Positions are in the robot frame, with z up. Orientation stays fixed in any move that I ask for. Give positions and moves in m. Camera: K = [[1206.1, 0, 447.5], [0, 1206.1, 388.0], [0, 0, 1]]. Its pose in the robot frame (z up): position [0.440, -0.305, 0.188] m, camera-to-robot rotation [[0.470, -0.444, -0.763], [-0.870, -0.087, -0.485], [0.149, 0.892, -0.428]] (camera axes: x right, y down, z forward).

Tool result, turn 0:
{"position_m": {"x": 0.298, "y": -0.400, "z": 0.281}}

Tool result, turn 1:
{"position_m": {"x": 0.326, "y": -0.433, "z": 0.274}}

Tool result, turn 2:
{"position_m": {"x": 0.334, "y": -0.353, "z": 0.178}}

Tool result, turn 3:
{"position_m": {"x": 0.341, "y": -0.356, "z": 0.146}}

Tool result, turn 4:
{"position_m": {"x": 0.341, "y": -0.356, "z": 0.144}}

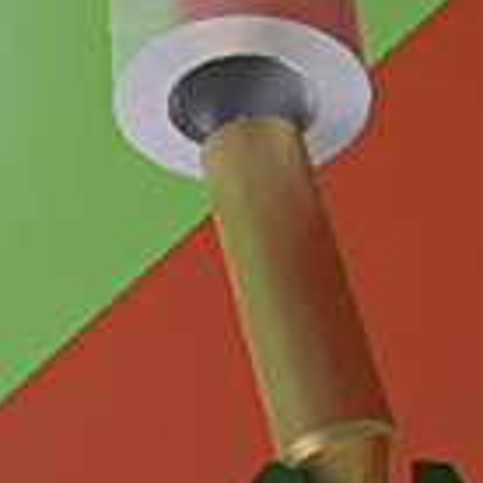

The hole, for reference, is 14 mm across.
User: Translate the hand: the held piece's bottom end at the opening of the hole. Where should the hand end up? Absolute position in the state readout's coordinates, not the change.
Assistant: {"x": 0.346, "y": -0.354, "z": 0.143}
